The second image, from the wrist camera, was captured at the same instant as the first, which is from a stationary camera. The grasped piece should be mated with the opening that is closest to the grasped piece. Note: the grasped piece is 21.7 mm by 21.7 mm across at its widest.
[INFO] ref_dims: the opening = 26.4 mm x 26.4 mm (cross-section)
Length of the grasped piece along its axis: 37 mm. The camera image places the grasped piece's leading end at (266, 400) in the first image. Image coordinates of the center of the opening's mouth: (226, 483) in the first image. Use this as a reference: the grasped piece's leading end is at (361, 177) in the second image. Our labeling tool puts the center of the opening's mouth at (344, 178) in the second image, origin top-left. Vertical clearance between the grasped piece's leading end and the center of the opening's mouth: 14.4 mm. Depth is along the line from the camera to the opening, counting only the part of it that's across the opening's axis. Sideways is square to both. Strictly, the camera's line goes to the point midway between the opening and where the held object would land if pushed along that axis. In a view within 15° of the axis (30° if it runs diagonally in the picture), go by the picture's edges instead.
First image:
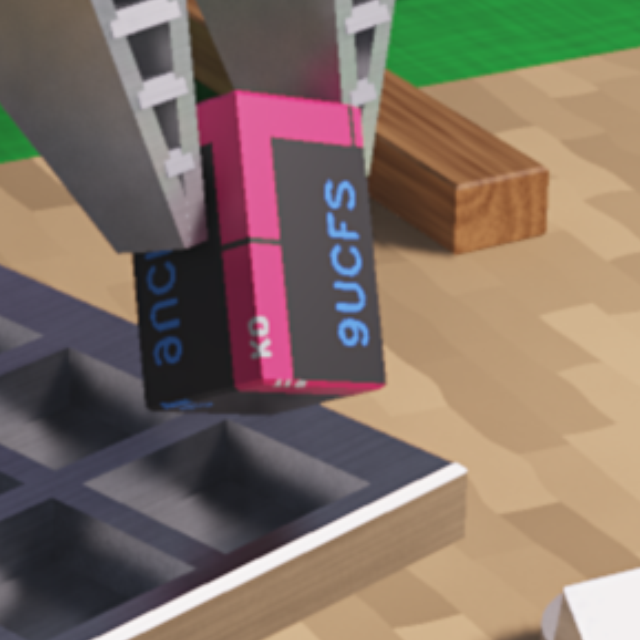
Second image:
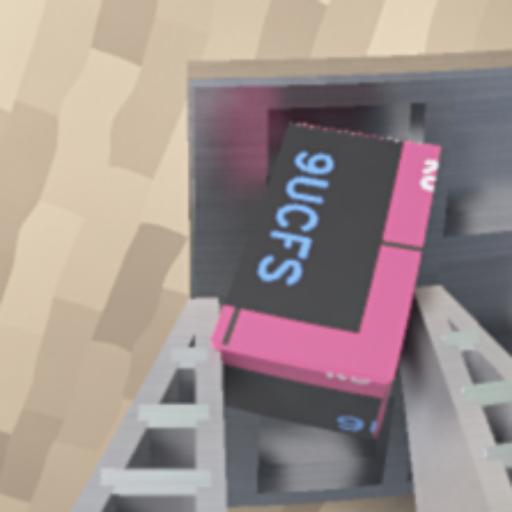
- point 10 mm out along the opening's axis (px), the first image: (226, 414)
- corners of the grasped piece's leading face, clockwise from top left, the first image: (152, 411), (263, 384), (380, 389), (268, 415)
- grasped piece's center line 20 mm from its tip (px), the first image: (251, 245)
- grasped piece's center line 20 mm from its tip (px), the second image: (330, 289)
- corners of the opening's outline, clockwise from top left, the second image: (268, 108), (426, 102), (414, 239), (265, 248)
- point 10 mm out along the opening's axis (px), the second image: (355, 204)
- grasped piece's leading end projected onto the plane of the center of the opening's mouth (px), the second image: (345, 141)
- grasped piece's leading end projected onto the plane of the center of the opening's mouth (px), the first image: (265, 500)
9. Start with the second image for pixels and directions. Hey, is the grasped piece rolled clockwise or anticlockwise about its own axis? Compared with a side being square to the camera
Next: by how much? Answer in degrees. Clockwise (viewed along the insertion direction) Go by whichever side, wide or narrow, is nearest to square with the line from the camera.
anticlockwise, 6 degrees
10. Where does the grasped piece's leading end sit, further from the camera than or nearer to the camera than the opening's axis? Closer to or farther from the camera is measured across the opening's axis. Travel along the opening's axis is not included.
nearer
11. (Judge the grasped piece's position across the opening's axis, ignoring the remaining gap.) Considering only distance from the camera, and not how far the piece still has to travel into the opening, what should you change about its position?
Move it farther from the camera
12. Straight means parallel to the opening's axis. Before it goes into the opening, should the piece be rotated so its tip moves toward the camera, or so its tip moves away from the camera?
It should be rotated so its tip moves away from the camera.
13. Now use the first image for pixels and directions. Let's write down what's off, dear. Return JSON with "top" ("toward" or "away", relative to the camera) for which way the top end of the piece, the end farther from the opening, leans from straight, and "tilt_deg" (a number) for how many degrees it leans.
{"top": "away", "tilt_deg": 34}
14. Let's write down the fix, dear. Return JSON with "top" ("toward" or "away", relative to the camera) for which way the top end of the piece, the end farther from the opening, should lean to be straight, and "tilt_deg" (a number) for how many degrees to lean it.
{"top": "toward", "tilt_deg": 34}
